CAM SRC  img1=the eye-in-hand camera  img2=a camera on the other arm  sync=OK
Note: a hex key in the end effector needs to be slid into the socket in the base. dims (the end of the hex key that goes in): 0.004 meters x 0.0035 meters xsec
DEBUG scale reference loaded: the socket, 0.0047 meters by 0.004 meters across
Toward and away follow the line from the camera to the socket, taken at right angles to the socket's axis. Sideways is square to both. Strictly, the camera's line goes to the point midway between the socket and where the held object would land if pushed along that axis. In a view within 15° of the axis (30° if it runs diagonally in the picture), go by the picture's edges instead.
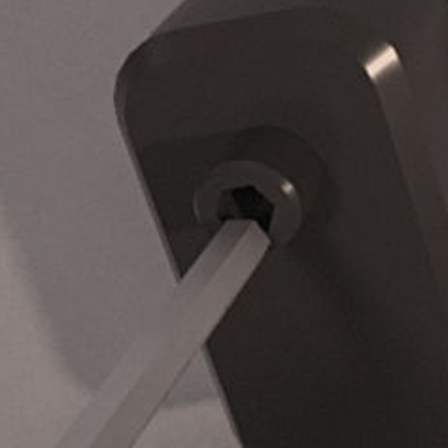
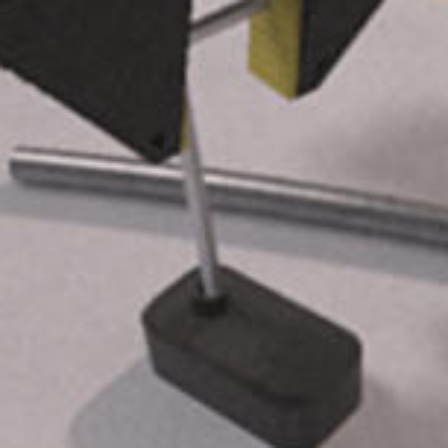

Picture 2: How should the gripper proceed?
Swing the hex key's tail end 2° to the right, pivoting on its tip. Roll it 10° anticlockwise, as seen from its tail end. Shift the hex key 1 mm to the left and 2 mm away from the viewer. Then guide it straight in.
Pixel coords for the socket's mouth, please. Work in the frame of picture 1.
(245, 211)
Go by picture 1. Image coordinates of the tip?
(245, 238)
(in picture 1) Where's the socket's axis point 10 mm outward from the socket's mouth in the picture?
(179, 307)
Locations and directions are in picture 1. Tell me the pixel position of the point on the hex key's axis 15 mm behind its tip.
(133, 393)
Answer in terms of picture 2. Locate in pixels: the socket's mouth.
(208, 285)
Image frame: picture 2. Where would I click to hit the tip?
(214, 291)
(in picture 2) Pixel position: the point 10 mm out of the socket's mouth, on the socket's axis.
(203, 245)
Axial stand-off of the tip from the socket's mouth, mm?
0 mm
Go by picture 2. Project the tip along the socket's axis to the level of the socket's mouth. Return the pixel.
(215, 291)
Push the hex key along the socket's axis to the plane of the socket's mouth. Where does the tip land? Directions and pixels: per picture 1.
(246, 236)
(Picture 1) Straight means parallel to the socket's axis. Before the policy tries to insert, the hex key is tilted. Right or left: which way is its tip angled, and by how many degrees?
Right, 2 degrees
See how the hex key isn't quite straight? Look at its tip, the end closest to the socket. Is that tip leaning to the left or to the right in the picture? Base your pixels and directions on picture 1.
Right
